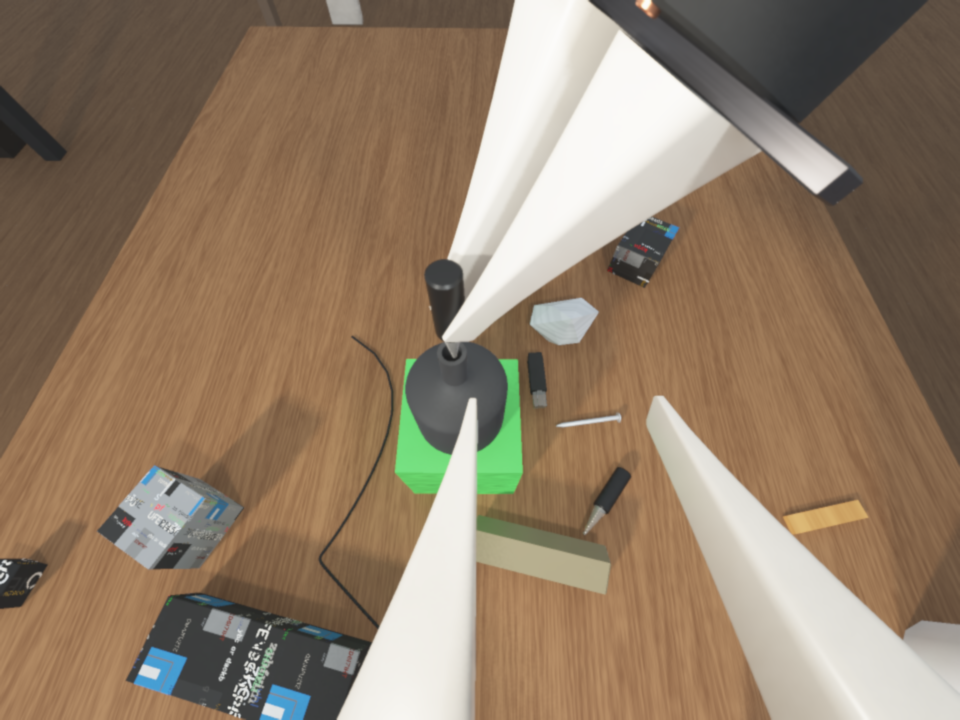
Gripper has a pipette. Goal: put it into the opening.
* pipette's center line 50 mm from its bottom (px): (446, 296)
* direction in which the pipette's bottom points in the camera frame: [0.00, 0.46, 0.89]
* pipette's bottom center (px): (454, 356)
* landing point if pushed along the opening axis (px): (454, 358)
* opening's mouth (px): (451, 352)
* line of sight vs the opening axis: 29°
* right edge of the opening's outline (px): (462, 351)

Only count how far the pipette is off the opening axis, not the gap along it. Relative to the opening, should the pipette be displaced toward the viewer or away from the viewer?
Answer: Away from the viewer

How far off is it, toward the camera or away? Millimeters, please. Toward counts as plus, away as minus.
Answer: +3.6 mm
